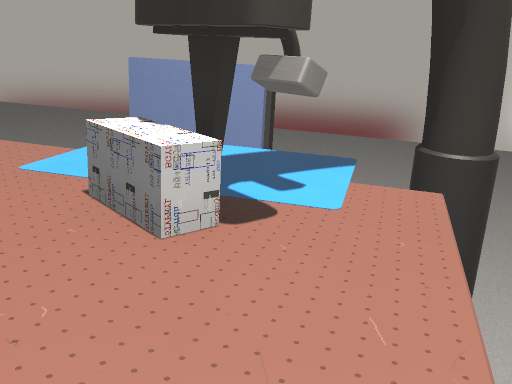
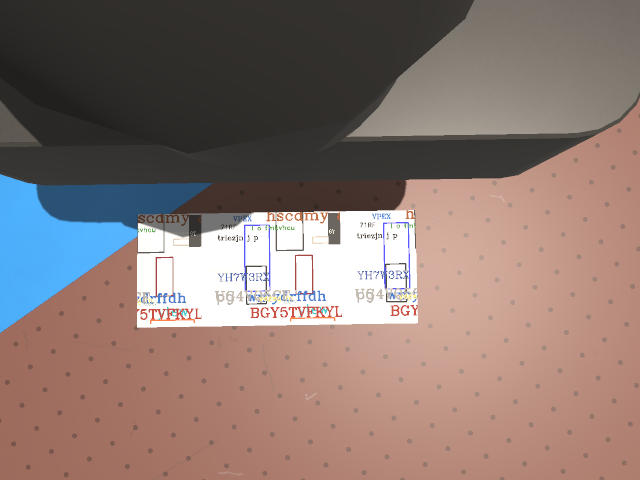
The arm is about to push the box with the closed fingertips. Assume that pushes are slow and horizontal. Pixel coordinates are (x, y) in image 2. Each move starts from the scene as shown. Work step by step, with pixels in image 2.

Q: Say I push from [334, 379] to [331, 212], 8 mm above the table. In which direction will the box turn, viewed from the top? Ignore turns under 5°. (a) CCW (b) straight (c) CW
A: Center of mass: [281, 269]
Looking along the push, its line passes 23 mm right of the center of mass.
Pushing on the right turns it counterclockwise.
Answer: a

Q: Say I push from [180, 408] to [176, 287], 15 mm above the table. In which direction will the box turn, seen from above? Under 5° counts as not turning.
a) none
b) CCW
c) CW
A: Center of mass: [281, 269]
Looking along the push, its line passes 51 mm left of the center of mass.
Pushing on the left turns it clockwise.
Answer: c
